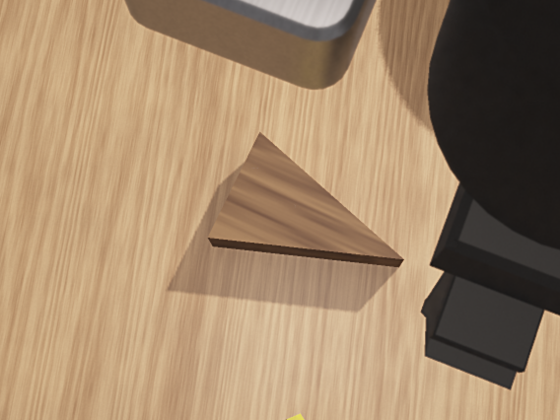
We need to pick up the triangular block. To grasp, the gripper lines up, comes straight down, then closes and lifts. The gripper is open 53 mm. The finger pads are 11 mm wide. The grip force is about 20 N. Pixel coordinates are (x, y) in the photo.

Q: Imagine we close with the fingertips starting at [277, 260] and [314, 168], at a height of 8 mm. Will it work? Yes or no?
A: Yes
